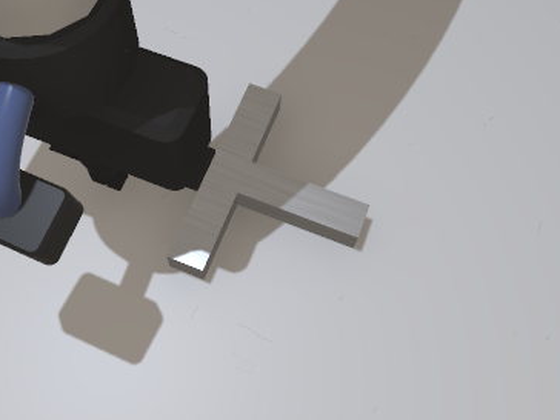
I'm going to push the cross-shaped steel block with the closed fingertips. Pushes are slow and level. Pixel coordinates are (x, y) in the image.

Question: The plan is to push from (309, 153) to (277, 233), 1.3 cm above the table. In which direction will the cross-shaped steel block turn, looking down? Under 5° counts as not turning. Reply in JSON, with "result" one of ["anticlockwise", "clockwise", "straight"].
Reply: {"result": "clockwise"}
